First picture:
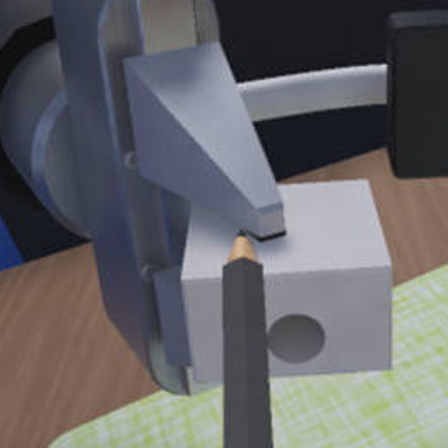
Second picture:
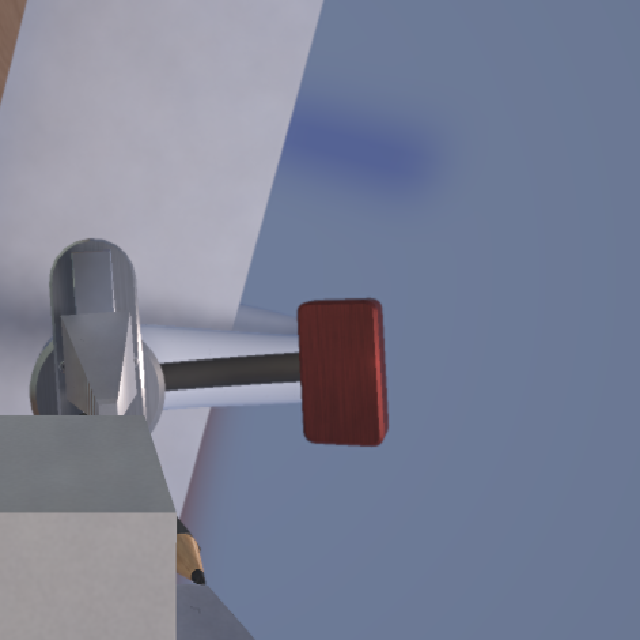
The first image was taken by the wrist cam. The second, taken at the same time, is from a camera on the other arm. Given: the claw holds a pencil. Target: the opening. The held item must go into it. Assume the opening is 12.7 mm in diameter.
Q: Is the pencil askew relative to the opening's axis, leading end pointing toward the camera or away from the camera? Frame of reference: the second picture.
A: Away
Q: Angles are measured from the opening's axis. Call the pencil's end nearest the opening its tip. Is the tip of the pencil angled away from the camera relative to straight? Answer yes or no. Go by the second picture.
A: yes
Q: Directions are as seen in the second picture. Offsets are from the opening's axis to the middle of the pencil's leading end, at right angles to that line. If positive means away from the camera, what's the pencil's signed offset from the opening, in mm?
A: +12.8 mm
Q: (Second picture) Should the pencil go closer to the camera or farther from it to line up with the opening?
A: Closer
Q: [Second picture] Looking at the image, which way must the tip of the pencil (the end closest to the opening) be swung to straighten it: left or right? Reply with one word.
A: left
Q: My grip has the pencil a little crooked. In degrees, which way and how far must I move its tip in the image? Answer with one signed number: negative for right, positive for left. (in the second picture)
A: 11°
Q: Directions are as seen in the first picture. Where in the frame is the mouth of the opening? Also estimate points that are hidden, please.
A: (296, 339)
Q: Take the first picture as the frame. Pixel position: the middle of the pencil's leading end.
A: (241, 231)
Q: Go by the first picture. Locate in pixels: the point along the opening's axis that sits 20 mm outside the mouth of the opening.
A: (300, 394)
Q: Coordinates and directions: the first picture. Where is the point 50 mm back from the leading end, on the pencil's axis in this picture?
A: (247, 418)
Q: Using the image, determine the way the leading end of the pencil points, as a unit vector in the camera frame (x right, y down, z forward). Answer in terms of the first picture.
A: [-0.07, -0.62, 0.79]
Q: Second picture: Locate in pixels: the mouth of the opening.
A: (53, 532)
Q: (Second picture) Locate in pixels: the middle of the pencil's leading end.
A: (203, 584)
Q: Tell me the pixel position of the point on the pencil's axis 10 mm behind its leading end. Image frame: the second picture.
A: (185, 560)
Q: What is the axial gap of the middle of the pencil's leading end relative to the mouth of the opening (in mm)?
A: 0.2 mm
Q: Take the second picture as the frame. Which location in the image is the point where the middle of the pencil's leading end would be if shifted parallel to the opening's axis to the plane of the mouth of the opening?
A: (204, 585)
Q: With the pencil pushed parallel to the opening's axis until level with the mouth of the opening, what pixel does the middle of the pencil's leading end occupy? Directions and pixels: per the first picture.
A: (241, 231)
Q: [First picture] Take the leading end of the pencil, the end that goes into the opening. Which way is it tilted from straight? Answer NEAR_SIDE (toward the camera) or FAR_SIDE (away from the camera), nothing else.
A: NEAR_SIDE
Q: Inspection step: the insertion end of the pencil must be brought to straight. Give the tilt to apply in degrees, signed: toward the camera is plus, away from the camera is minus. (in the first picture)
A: -11°
